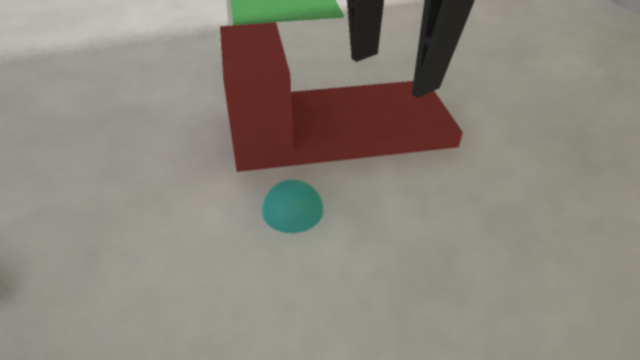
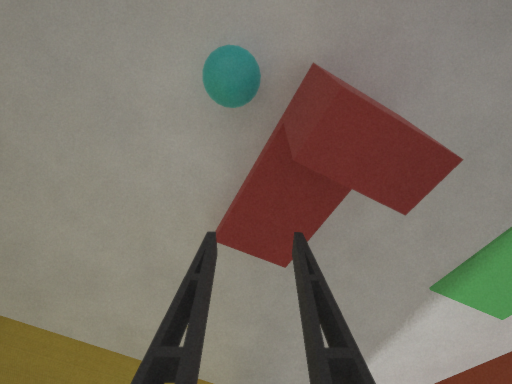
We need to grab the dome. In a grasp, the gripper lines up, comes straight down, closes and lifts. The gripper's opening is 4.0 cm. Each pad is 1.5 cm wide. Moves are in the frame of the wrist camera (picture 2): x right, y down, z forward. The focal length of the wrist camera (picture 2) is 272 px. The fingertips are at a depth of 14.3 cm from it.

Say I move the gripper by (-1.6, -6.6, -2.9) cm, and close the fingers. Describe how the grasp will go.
The fingers miss it, and close on air.

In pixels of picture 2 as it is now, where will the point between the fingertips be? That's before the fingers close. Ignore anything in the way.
(215, 97)

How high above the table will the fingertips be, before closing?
3.3 cm
